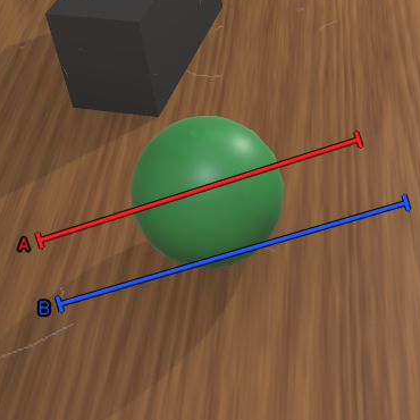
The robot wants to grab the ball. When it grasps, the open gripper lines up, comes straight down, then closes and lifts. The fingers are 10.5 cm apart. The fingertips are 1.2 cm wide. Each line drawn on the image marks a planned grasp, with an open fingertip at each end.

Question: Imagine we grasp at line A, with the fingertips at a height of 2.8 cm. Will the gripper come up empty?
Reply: No
